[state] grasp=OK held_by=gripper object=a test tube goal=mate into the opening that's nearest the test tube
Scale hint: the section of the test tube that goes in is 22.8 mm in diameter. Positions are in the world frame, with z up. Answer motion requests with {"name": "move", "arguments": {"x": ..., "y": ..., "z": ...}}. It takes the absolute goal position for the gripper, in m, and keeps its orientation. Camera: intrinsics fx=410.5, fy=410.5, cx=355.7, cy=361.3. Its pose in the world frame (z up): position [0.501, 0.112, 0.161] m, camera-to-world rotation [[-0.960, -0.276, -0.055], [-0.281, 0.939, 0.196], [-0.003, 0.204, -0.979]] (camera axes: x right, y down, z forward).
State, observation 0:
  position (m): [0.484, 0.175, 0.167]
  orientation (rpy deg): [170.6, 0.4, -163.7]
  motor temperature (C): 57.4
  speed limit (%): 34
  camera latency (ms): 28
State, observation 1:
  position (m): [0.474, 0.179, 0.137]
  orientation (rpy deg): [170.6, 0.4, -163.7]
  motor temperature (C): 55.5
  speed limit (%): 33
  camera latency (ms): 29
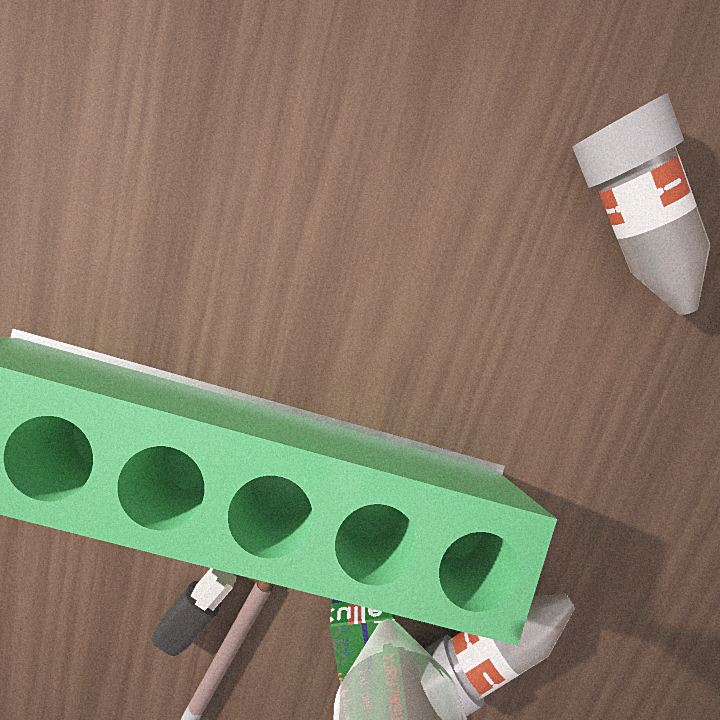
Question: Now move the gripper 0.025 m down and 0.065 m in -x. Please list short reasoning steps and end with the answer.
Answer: Now at [0.474, 0.179, 0.137]
Move by [-0.065, 0.000, -0.025]
x: 0.474 - 0.065 = 0.409
y: 0.179 + 0.000 = 0.179
z: 0.137 - 0.025 = 0.112
Answer: {"name": "move", "arguments": {"x": 0.409, "y": 0.179, "z": 0.112}}

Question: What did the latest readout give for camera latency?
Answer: 29 ms

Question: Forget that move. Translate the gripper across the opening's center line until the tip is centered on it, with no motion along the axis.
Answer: {"name": "move", "arguments": {"x": 0.475, "y": 0.174, "z": 0.136}}

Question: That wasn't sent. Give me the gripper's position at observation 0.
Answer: [0.484, 0.175, 0.167]
